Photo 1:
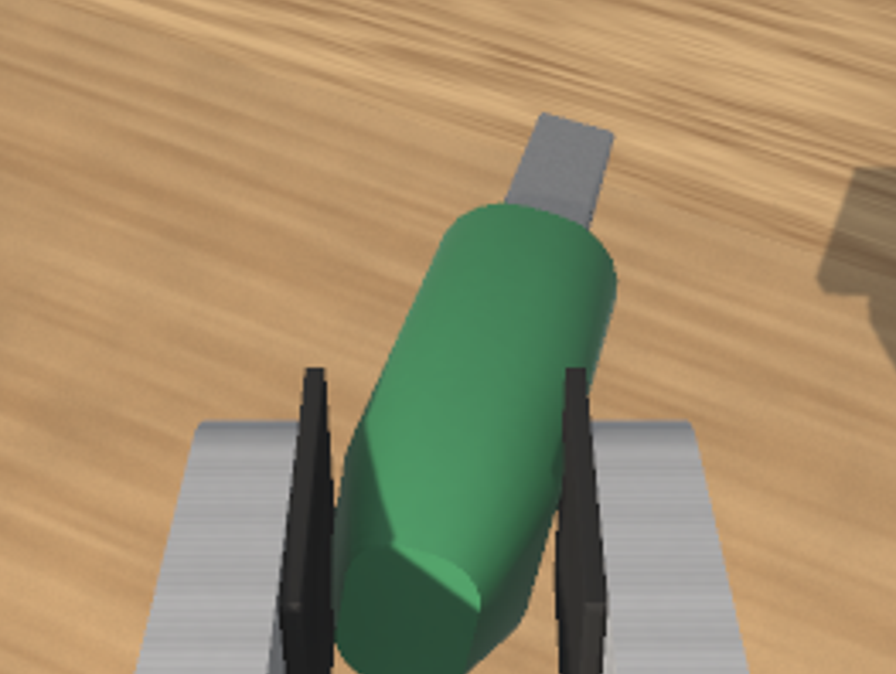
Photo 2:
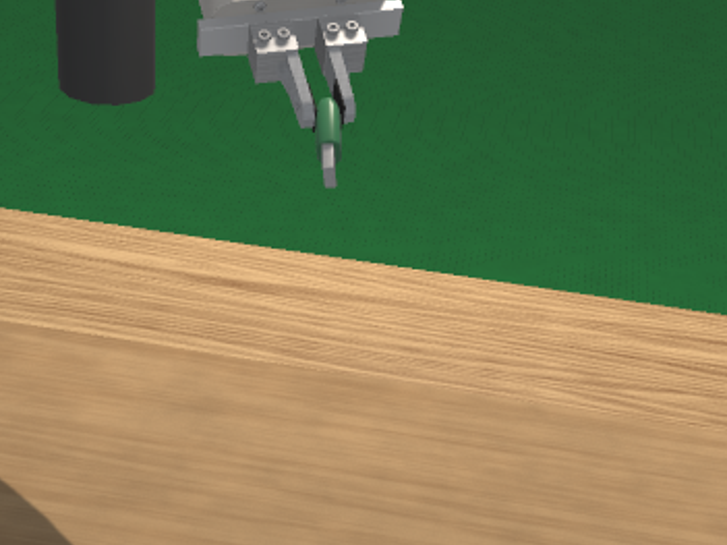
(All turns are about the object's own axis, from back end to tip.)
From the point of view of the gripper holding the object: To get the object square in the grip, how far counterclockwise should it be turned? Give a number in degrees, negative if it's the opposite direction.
10.1

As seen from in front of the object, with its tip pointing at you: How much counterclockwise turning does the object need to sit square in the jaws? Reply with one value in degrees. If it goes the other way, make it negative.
-10.1

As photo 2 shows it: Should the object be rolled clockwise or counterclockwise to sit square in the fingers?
Clockwise
